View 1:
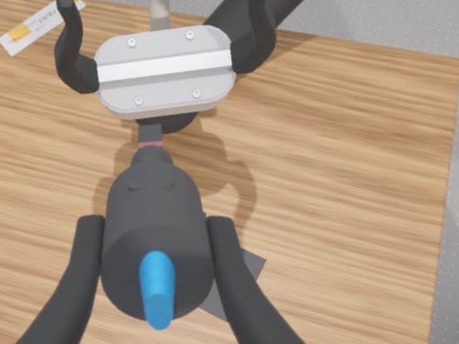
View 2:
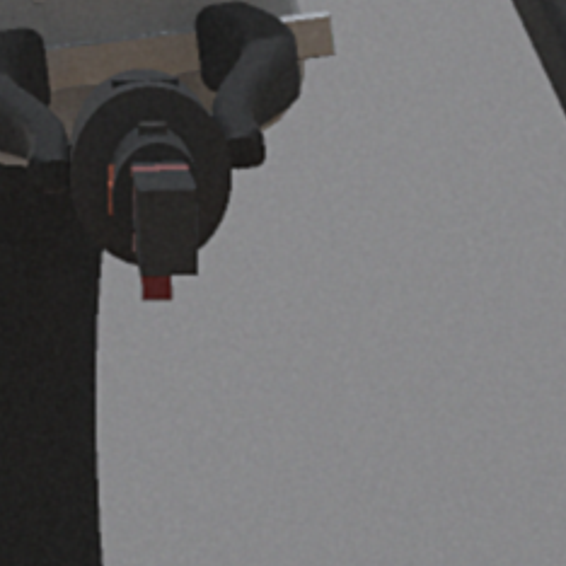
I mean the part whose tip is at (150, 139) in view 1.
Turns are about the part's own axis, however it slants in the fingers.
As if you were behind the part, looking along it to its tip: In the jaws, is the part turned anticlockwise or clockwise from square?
Anticlockwise
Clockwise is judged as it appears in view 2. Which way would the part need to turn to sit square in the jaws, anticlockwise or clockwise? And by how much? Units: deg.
Anticlockwise, 6°
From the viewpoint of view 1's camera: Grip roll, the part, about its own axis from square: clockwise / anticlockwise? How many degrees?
Anticlockwise, 6°
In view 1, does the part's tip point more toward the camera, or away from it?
Away
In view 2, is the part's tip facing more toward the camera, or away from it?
Toward
